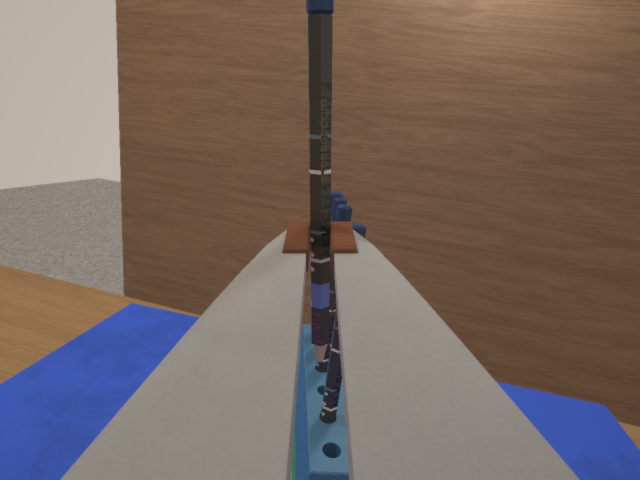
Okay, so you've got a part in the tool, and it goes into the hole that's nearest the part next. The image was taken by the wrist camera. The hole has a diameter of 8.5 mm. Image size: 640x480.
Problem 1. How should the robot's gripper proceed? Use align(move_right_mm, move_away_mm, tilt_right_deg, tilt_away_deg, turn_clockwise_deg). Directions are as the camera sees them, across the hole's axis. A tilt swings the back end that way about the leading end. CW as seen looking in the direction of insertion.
align(10.2, -0.1, 6, 6, 0)
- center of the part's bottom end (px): (320, 366)
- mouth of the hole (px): (331, 450)
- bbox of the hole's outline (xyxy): [322, 442, 341, 458]
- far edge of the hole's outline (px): (332, 442)
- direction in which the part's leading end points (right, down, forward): [0.00, 0.93, 0.38]
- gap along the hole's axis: 40.8 mm
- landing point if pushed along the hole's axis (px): (309, 445)
